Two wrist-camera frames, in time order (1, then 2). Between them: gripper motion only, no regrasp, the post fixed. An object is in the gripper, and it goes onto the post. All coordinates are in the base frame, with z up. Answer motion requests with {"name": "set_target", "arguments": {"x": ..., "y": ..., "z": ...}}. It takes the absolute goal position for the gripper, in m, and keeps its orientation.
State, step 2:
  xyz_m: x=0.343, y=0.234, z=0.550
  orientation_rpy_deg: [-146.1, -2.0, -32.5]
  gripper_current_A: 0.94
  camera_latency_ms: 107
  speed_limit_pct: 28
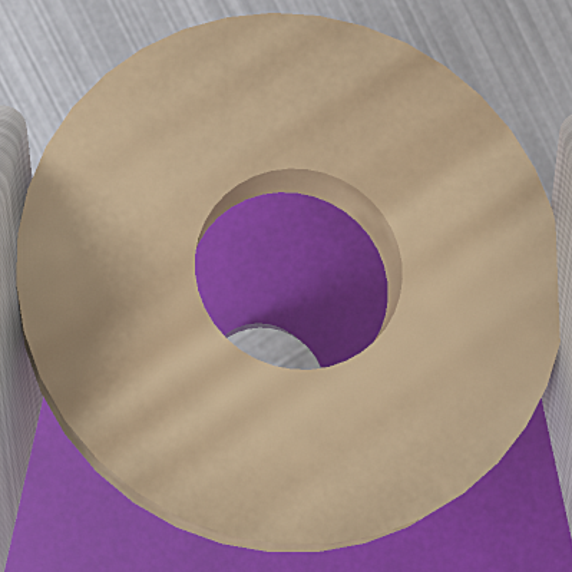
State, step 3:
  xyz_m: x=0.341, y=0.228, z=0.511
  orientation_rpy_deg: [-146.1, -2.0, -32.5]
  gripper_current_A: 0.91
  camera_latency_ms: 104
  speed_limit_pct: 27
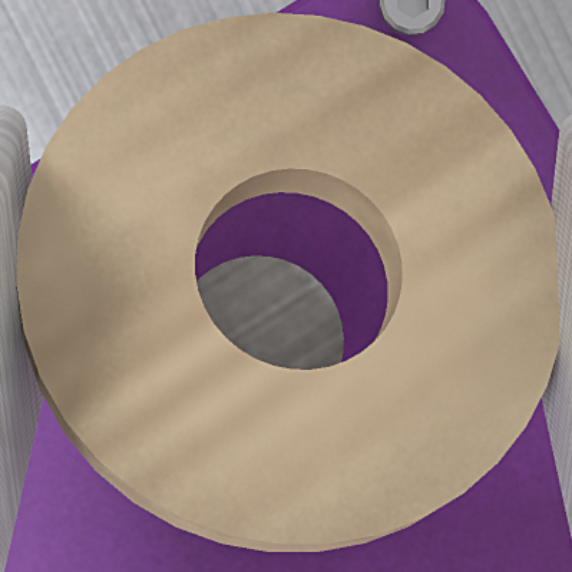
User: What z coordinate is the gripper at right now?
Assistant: 0.511
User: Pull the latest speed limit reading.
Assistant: 27%
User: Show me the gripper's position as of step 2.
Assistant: x=0.343, y=0.234, z=0.550
